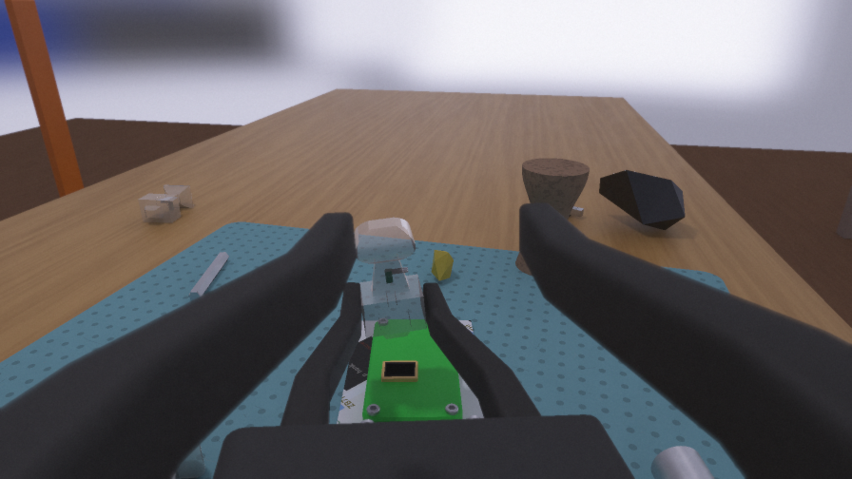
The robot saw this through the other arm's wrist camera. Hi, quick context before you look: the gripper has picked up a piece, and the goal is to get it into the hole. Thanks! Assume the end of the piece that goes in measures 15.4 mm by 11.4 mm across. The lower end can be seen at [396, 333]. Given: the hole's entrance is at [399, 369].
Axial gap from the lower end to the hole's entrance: 26.3 mm
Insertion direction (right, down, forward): [0.00, 0.92, 0.40]
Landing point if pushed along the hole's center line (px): [397, 375]
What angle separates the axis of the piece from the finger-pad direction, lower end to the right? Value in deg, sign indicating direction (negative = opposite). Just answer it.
9.6
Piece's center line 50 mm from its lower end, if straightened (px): [394, 245]
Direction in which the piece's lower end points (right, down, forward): [0.09, 0.91, 0.40]
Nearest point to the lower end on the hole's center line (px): [399, 328]
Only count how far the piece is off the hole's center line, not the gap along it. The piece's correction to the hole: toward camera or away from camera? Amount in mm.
Away from camera, 5.0 mm.
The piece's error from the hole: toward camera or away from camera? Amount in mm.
Toward camera, 5.0 mm.
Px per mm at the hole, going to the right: 1.8
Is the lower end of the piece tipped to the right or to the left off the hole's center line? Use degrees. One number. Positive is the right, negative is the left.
5.4
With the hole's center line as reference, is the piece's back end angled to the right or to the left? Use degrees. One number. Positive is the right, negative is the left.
-5.4
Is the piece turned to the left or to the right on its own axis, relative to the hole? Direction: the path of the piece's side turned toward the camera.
Right
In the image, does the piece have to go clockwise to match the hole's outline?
Yes.
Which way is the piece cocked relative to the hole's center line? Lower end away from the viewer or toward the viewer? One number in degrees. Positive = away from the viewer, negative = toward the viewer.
0.1
